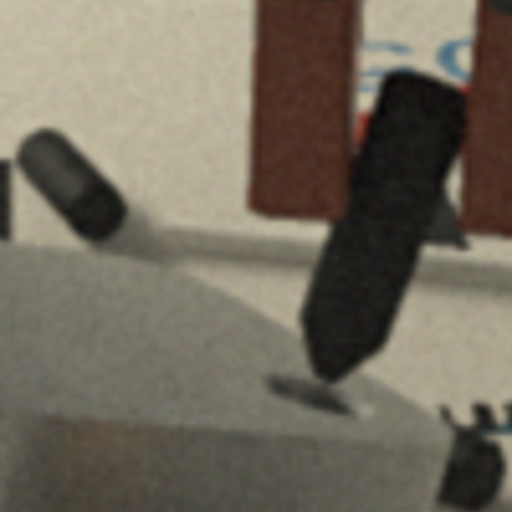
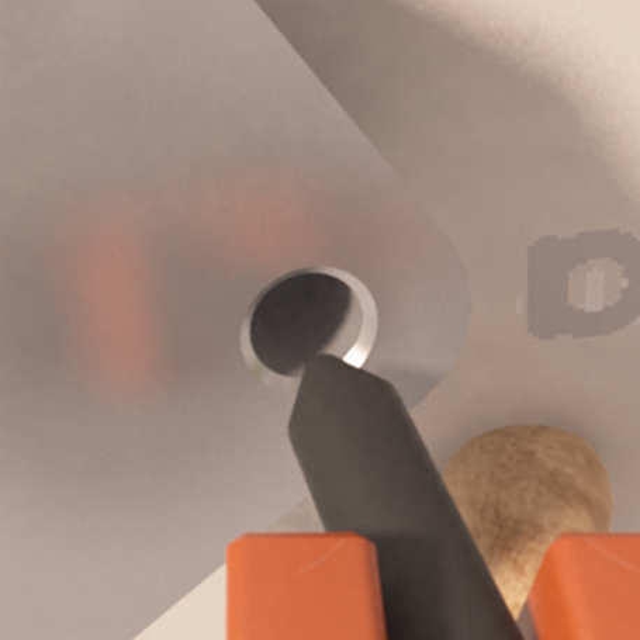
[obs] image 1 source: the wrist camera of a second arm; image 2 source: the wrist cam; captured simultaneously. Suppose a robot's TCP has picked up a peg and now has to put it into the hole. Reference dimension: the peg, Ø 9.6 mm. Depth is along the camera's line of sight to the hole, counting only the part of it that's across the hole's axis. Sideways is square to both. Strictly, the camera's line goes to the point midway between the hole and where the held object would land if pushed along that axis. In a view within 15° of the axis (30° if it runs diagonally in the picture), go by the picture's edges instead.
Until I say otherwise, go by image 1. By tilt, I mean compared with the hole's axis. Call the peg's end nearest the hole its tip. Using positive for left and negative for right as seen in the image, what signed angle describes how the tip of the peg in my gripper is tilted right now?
3°
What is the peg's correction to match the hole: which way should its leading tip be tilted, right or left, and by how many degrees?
Right, 3 degrees
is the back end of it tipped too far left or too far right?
right
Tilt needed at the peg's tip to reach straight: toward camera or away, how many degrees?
Toward, 17°
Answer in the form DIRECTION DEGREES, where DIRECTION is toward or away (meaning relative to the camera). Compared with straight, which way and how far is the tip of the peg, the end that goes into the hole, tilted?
away 17
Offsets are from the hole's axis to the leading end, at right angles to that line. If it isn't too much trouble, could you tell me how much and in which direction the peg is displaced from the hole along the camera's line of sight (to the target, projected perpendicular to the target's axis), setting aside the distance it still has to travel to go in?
2 mm toward the camera
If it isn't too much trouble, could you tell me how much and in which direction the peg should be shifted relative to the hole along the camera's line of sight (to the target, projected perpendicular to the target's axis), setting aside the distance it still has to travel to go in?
2 mm away from the camera
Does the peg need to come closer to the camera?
No.
